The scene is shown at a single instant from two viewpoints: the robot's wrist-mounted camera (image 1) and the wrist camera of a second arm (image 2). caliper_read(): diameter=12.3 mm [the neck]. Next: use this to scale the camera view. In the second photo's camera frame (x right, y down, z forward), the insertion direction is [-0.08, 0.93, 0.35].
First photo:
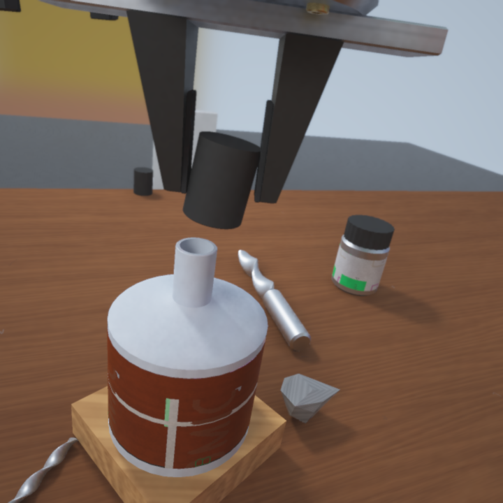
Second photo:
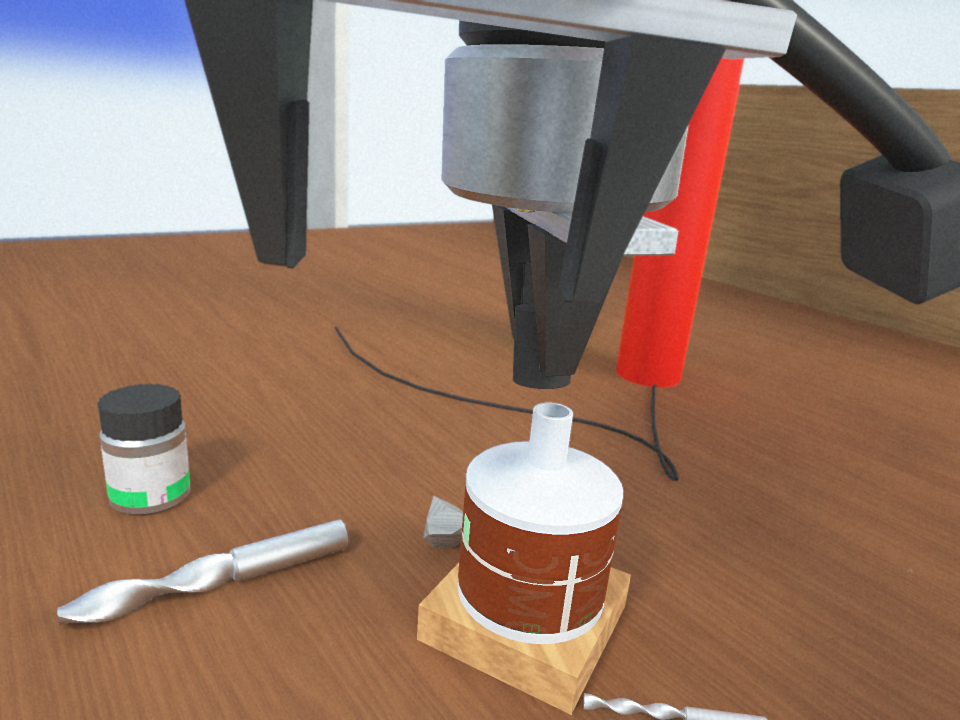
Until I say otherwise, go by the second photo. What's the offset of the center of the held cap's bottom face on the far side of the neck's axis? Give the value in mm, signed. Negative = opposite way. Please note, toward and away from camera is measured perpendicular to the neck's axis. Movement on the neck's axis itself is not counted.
2
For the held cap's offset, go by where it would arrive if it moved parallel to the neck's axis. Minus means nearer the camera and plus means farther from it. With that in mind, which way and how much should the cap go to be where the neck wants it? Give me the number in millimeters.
-2 mm
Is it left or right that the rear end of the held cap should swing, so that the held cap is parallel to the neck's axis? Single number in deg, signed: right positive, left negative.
4
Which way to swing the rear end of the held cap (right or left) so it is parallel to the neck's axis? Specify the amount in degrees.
Right, 4°
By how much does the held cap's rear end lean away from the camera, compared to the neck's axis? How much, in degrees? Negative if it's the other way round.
6
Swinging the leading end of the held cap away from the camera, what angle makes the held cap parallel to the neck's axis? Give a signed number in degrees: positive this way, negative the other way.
6
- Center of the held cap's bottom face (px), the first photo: [212, 216]
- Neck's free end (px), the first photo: [196, 246]
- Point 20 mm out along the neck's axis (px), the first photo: [202, 181]
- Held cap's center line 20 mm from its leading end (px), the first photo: [228, 151]
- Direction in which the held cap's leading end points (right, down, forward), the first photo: [-0.26, 0.88, 0.39]
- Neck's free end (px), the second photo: [553, 410]
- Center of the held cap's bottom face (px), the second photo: [541, 381]
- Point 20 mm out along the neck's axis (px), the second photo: [561, 350]
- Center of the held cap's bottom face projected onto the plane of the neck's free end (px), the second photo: [538, 406]
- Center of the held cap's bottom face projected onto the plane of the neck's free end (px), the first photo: [209, 242]
